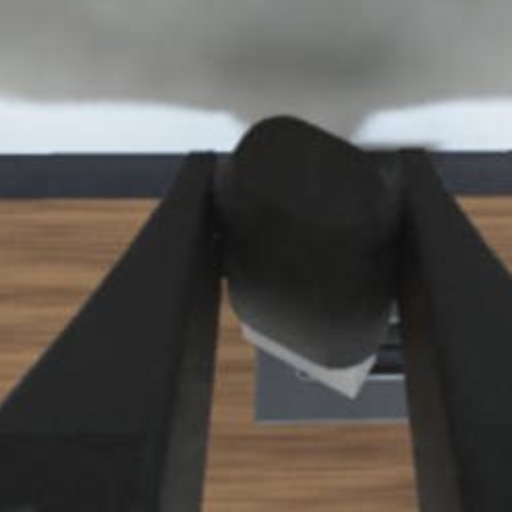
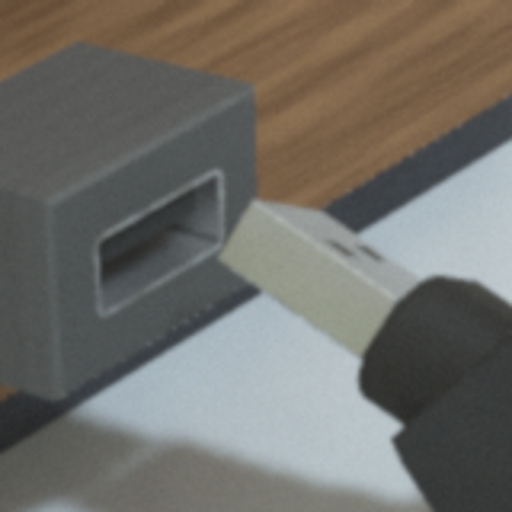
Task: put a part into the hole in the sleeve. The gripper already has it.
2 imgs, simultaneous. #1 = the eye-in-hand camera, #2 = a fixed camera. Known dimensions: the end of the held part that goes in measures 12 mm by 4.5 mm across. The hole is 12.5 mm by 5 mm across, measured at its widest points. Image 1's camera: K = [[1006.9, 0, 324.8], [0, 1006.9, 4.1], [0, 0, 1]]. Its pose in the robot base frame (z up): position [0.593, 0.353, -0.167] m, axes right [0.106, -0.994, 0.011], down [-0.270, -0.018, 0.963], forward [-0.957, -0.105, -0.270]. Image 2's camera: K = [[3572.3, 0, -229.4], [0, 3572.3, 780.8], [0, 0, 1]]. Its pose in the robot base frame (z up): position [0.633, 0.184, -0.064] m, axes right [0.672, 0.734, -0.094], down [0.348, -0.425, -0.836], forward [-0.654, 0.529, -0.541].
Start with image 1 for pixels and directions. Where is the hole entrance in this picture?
(362, 348)
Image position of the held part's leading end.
(308, 347)
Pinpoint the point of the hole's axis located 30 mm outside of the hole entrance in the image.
(390, 373)
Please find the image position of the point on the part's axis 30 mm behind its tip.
(307, 210)
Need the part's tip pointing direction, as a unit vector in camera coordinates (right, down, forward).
[-0.01, 0.60, 0.80]
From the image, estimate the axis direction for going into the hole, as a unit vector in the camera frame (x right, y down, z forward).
[-0.03, 0.27, 0.96]
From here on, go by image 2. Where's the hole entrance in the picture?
(160, 242)
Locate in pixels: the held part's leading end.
(268, 234)
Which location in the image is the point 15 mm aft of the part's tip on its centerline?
(452, 360)
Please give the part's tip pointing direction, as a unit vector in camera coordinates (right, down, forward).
[-0.72, -0.59, 0.37]
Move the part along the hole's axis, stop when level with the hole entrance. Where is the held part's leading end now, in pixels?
(211, 218)
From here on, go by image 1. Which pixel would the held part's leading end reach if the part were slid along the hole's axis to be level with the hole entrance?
(308, 344)
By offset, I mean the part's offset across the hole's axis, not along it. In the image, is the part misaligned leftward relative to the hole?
Yes
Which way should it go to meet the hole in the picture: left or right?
Right
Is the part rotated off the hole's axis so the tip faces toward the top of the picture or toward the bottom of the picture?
Down
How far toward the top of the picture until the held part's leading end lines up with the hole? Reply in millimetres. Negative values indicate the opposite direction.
0
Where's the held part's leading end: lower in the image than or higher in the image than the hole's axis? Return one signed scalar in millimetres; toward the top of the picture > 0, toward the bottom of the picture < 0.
0
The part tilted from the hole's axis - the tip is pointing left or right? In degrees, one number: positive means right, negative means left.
1
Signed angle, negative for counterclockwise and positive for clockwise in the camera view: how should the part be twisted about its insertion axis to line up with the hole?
-29°
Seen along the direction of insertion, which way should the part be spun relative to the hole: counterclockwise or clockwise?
It should be spun counterclockwise.
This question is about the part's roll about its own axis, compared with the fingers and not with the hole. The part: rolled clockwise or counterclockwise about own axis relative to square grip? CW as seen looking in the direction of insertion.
Clockwise
